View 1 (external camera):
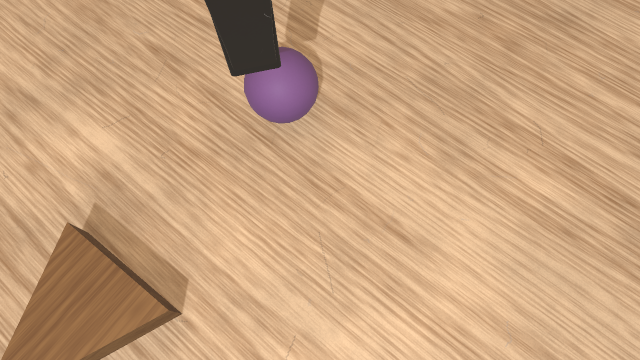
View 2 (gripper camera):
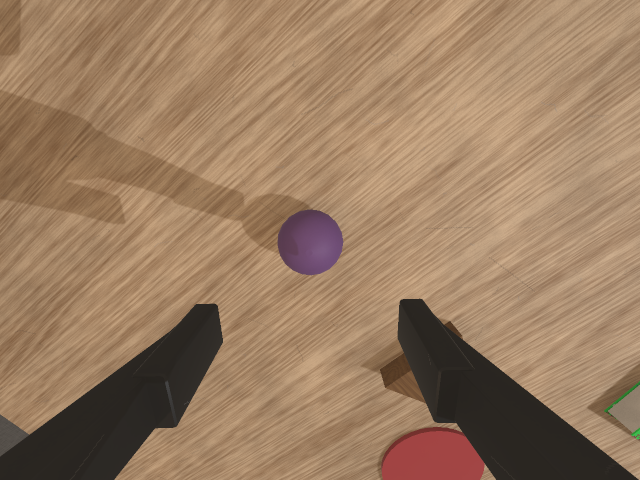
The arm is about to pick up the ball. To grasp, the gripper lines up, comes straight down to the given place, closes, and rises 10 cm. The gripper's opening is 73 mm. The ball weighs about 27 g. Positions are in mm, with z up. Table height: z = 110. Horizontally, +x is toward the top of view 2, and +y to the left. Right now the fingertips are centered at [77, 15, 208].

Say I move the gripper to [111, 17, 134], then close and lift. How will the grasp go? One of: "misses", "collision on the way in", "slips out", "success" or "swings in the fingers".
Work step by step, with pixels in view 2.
Open fingertips: [252, 212] and [366, 208]
Their height above the table: 24 mm
Way in: clear.
The fingers overlap it by 14 mm from their tips.
They meet a corner or a slope.
That's too steep for friction to hold.
Answer: slips out

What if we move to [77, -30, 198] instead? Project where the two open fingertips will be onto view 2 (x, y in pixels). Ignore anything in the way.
[328, 310] and [491, 306]

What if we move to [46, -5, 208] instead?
[271, 384] and [435, 381]

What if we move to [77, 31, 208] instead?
[182, 323] and [358, 319]

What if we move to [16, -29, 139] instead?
[324, 342] and [424, 339]
